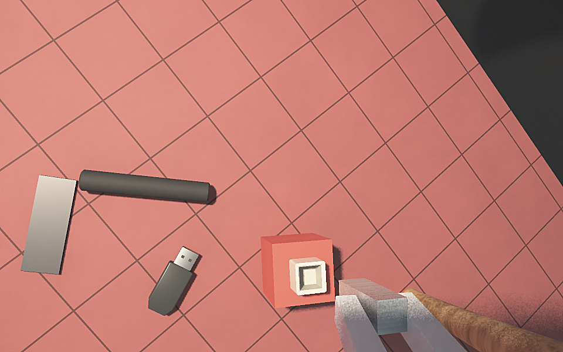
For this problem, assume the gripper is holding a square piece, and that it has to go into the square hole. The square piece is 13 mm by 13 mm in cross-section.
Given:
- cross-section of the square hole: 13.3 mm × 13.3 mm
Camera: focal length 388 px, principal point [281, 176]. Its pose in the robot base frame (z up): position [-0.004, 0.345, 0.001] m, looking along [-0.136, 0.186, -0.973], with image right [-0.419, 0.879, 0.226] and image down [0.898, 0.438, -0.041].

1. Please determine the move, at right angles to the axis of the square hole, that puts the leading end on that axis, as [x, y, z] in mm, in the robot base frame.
[4.4, -5.7, 0.0]
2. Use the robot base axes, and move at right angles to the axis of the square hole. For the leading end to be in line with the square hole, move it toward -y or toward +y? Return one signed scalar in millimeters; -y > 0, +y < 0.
5.7
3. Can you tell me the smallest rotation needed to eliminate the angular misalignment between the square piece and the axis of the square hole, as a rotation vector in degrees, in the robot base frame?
[1, 1, 0]
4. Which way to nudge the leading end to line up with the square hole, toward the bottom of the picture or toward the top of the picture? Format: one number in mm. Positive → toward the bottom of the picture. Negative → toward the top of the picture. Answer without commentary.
1.5
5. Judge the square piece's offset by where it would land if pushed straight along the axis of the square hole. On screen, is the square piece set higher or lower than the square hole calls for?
higher
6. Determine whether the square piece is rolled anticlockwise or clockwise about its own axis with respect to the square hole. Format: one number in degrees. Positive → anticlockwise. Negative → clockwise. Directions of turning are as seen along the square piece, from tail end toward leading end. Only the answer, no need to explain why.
-2
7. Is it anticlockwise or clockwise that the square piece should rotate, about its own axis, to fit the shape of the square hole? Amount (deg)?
Anticlockwise, 2 degrees
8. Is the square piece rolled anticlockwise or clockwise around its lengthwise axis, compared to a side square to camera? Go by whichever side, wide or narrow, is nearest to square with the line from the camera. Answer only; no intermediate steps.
Anticlockwise
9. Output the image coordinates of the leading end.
[351, 292]
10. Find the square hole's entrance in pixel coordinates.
[311, 277]
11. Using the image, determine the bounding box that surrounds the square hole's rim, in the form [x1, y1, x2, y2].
[299, 265, 322, 290]
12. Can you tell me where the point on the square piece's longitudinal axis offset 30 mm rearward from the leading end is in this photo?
[384, 311]
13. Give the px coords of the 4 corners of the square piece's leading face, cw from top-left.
[338, 280], [364, 277], [364, 305], [339, 308]
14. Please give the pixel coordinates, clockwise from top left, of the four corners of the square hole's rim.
[299, 267], [321, 265], [322, 288], [300, 290]
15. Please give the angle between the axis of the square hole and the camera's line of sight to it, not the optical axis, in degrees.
21 degrees
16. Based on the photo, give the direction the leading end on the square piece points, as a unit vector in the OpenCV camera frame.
[-0.25, 0.05, 0.97]
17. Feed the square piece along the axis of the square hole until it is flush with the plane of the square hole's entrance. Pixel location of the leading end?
[322, 274]
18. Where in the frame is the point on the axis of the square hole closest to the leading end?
[337, 297]
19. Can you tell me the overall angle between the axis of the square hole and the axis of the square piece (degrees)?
2 degrees
